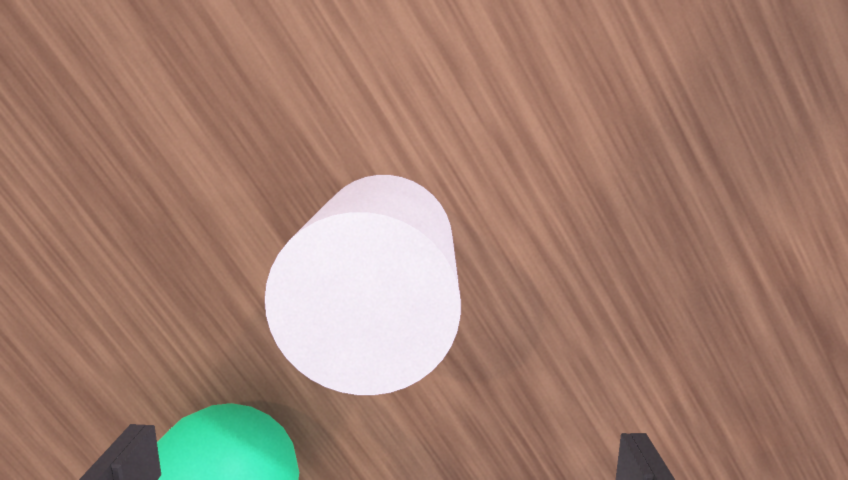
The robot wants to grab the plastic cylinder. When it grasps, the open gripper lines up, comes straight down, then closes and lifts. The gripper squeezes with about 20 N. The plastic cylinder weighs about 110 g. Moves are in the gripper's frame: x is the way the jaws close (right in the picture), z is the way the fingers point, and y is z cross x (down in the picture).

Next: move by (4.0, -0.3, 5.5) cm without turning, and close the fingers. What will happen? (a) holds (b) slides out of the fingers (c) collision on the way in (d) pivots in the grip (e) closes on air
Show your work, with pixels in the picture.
Open fingertips: (362, 334) and (685, 339)
Their height above the table: 2.7 cm
Way in: a finger hits the plastic cylinder at (341, 391).
Answer: c

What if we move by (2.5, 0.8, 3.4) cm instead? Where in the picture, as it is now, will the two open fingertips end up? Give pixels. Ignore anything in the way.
(304, 400) and (661, 406)

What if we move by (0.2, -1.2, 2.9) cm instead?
(212, 345) and (592, 351)

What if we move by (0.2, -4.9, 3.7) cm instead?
(213, 209) and (599, 213)

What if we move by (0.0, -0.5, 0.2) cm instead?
(160, 427) and (616, 435)
